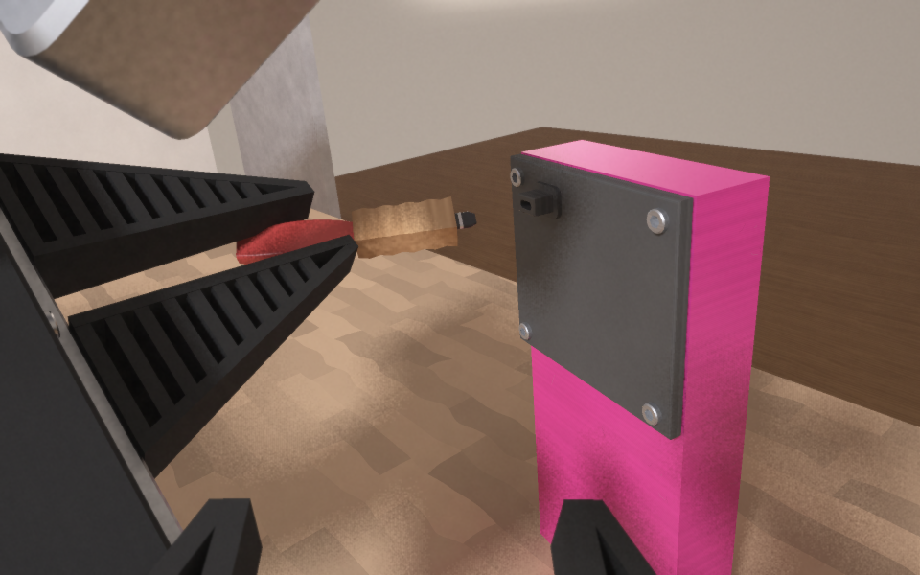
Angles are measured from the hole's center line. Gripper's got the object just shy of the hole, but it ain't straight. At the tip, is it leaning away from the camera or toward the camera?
Toward

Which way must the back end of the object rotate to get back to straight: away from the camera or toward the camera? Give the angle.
Toward the camera, 21°

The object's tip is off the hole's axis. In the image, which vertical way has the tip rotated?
Down

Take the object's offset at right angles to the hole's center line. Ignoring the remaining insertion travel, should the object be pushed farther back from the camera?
Yes.
